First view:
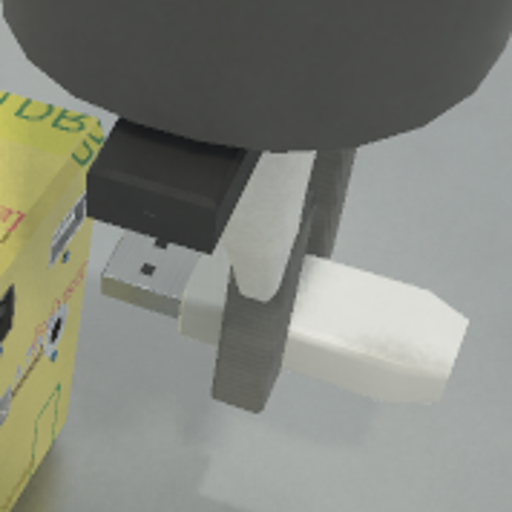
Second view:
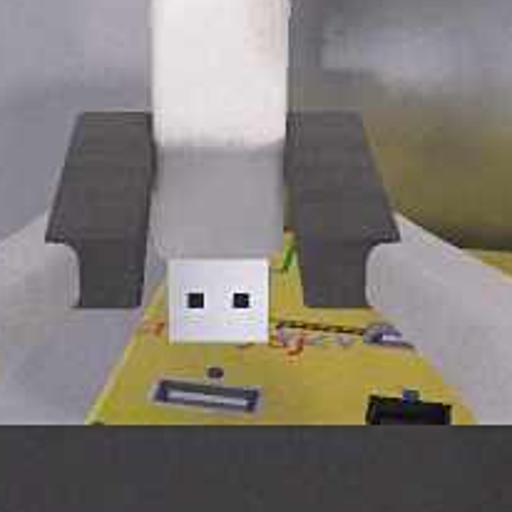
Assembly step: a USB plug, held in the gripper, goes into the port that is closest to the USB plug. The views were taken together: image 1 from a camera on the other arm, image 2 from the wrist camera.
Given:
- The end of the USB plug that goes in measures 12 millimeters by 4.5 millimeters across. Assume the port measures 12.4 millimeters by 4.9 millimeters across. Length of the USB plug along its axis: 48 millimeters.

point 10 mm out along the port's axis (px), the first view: [133, 247]
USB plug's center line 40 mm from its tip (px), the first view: [396, 343]
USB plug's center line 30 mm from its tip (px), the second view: [219, 96]
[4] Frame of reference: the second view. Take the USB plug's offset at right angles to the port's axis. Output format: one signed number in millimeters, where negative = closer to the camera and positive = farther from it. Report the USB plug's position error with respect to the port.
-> 1
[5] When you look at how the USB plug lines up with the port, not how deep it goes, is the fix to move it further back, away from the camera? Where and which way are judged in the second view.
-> No
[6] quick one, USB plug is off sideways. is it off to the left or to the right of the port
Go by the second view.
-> to the right
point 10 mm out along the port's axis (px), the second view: [206, 323]
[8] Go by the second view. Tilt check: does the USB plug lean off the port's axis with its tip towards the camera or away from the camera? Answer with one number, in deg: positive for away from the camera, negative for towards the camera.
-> 0
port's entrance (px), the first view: [68, 227]
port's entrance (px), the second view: [206, 396]
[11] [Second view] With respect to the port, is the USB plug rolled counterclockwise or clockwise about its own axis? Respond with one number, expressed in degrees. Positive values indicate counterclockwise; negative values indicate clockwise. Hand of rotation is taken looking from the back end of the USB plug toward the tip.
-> 13
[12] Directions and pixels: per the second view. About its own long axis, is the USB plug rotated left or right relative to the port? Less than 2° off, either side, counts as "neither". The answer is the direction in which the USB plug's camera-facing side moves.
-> right
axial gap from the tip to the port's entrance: 8 mm
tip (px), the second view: [218, 334]
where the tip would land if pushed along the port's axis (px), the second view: [217, 392]
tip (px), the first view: [116, 254]
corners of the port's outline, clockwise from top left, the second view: [161, 379], [260, 391], [253, 413], [151, 401]
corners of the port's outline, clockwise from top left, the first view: [86, 191], [82, 218], [50, 264], [53, 236]
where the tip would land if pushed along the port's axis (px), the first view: [64, 238]
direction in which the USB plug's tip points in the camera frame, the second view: [0.00, 0.94, 0.35]
